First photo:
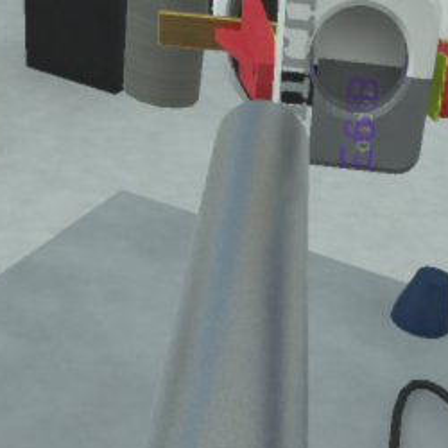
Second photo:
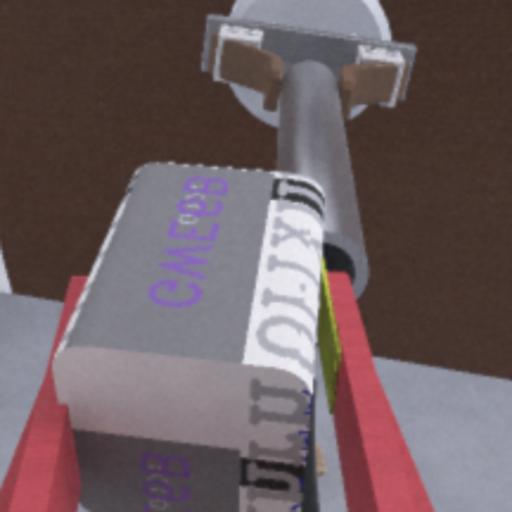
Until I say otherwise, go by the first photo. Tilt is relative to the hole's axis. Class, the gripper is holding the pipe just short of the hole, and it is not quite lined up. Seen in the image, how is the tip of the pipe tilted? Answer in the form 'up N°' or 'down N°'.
up 9°

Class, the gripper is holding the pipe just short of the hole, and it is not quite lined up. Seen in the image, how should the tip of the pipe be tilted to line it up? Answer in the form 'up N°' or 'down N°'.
down 9°

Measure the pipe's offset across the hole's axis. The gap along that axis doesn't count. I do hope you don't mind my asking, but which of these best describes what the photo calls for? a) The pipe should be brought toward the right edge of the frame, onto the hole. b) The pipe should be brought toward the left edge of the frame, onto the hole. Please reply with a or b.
a

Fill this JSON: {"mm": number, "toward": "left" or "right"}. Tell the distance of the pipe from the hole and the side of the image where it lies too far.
{"mm": 21.7, "toward": "left"}

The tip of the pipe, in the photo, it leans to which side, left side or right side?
left

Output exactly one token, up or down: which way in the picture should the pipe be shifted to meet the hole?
up

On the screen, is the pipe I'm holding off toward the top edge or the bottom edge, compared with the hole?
bottom

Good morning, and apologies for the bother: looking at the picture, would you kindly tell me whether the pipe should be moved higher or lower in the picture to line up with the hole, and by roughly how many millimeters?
Higher, by 16.4 mm
